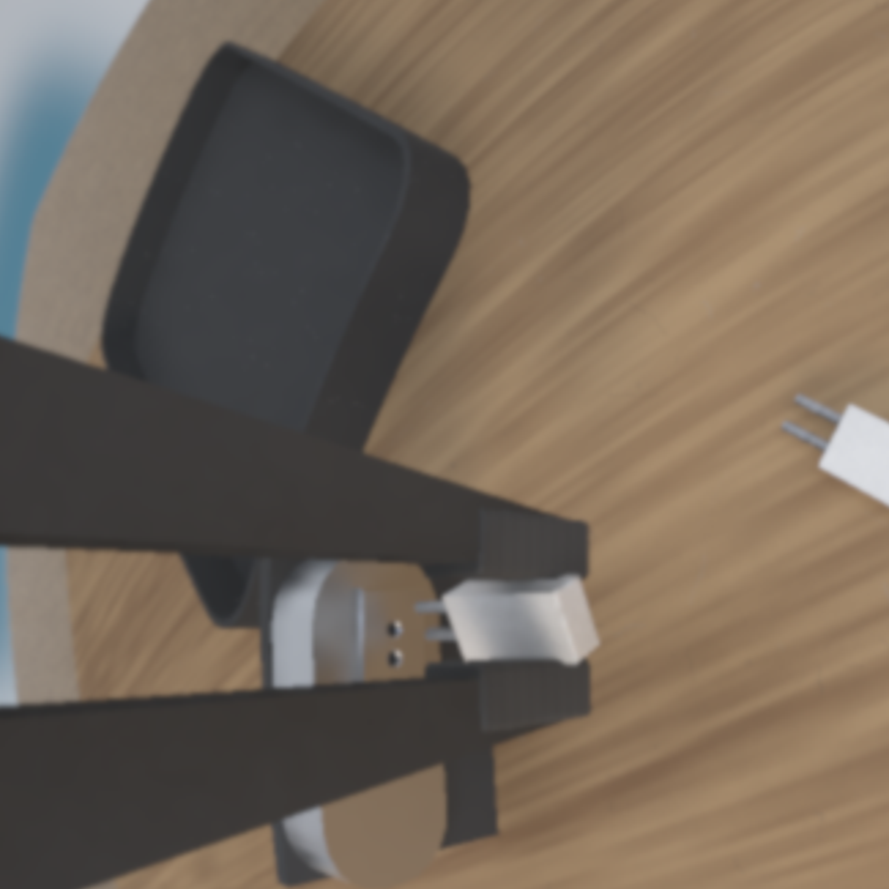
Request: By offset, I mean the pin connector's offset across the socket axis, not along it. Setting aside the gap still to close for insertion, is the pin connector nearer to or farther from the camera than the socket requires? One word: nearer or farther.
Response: farther
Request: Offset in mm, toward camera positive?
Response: -2 mm
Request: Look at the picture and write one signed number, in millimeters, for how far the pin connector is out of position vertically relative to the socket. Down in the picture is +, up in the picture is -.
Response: -4 mm
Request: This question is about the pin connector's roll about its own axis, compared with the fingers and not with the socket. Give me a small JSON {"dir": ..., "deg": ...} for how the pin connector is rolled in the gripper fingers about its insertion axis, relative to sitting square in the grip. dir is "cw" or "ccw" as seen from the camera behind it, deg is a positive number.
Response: {"dir": "ccw", "deg": 25.6}
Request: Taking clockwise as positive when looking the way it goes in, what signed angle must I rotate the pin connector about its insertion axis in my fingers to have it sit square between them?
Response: 25.6°
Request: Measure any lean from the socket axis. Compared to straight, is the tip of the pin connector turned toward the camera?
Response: Yes
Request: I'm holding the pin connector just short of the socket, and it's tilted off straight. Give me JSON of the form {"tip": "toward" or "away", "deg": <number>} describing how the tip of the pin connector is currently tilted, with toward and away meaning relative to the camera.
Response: {"tip": "toward", "deg": 2.4}
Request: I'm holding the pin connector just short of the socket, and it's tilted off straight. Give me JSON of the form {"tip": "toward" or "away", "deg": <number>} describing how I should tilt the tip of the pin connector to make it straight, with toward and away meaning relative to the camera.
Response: {"tip": "away", "deg": 2.4}
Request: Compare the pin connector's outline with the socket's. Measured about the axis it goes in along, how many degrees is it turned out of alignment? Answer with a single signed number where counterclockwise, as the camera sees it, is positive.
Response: +25.6 degrees
